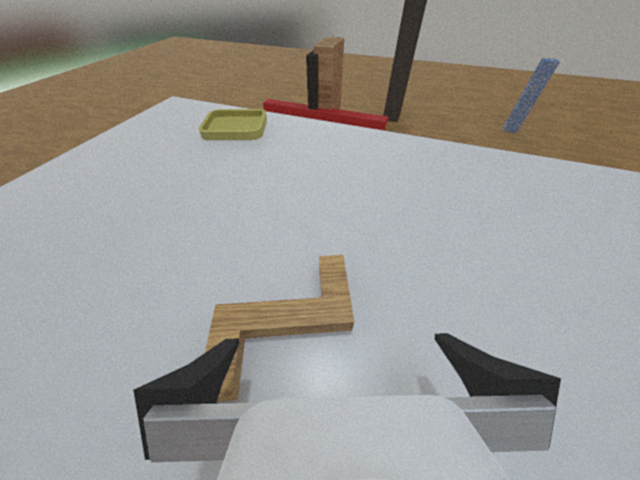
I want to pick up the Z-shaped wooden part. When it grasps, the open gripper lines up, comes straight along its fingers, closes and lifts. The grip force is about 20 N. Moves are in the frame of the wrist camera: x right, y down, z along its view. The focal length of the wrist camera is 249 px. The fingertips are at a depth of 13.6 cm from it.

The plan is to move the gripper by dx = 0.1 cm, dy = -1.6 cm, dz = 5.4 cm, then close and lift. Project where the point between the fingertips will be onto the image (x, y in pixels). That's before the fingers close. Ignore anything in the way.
(334, 289)

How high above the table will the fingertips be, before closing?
1.9 cm

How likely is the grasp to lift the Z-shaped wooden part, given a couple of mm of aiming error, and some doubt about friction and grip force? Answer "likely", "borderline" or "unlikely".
borderline

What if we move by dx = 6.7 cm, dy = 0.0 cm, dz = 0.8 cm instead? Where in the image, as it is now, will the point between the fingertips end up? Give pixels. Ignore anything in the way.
(452, 333)

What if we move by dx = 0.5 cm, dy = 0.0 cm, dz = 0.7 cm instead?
(345, 333)
